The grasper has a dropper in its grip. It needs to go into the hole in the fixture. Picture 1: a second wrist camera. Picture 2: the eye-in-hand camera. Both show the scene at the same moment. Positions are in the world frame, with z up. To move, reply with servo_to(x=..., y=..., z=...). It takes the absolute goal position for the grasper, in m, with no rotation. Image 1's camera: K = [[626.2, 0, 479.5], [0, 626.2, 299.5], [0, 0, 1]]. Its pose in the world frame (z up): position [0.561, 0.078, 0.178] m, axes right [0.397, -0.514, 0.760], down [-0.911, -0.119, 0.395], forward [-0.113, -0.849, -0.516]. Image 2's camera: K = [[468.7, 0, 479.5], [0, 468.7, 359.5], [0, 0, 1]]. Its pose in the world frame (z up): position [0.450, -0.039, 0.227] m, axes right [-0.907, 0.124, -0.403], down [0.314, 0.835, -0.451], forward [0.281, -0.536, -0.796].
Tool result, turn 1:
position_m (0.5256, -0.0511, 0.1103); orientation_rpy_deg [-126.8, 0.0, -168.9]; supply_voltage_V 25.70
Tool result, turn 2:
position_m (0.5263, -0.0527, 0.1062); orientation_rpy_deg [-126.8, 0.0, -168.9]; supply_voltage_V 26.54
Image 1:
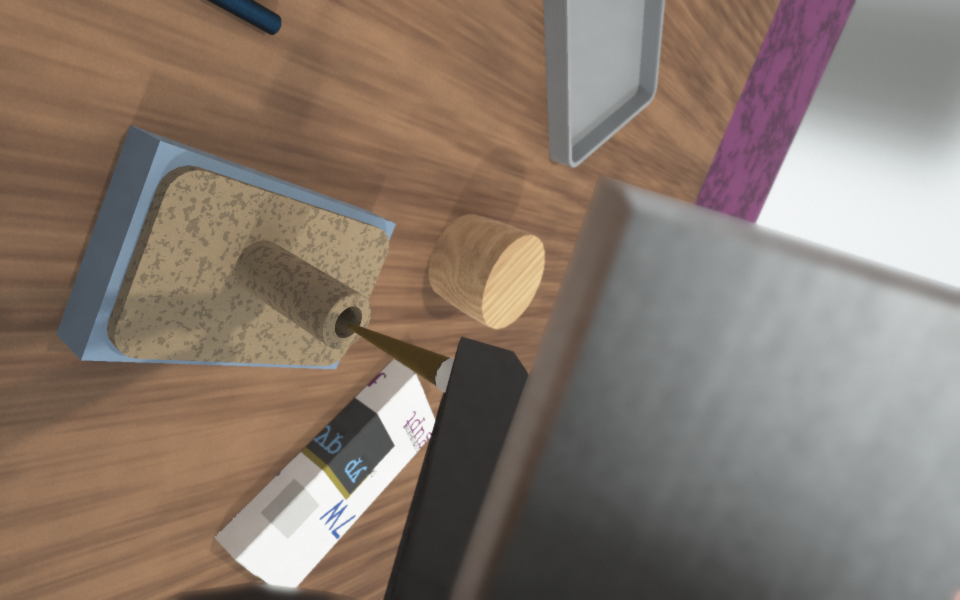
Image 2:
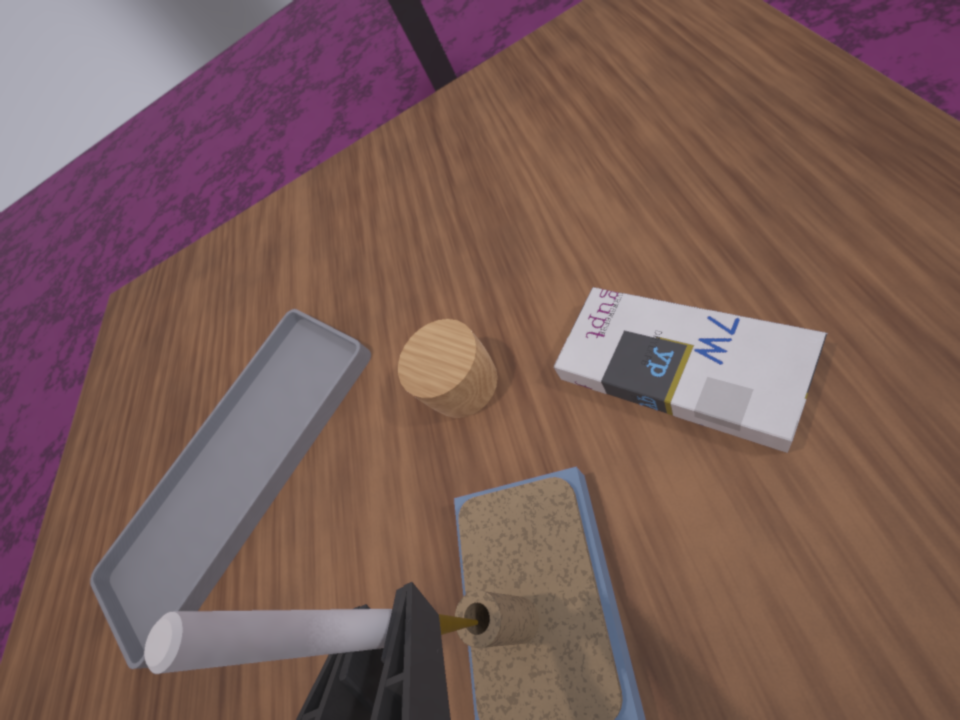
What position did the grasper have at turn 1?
(0.5256, -0.0511, 0.1103)

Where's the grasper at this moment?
(0.5263, -0.0527, 0.1062)
